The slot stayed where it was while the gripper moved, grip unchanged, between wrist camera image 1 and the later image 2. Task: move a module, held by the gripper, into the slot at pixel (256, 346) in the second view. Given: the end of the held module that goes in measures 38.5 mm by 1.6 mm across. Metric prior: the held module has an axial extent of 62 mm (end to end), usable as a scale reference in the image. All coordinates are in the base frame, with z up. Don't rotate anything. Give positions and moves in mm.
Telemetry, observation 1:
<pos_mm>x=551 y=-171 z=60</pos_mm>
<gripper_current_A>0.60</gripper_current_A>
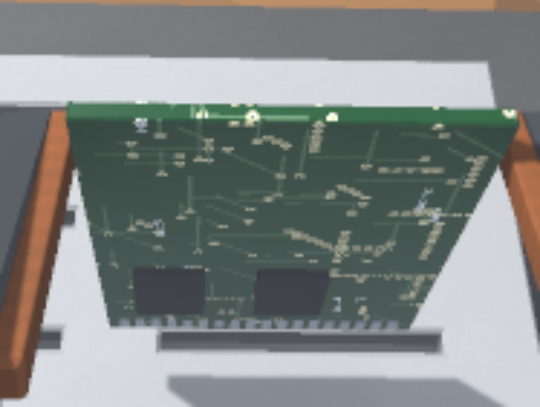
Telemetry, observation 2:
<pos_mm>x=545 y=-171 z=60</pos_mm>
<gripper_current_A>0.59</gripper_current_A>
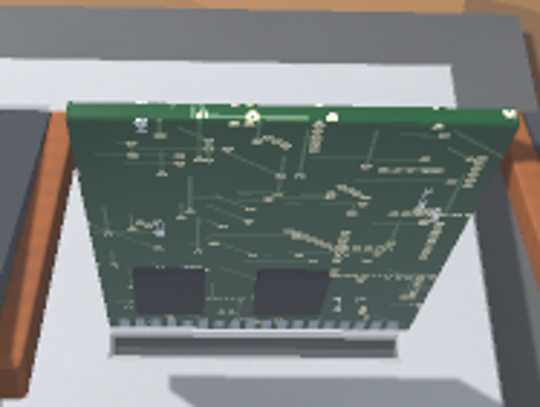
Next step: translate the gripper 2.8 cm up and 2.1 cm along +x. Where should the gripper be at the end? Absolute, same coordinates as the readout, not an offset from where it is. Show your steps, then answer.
Now at x=545 y=-171 z=60
Move by x=21 y=0 z=28
x: 545 + 21 = 566
y: -171 + 0 = -171
z: 60 + 28 = 88
Answer: x=566 y=-171 z=88
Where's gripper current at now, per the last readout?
0.59 A
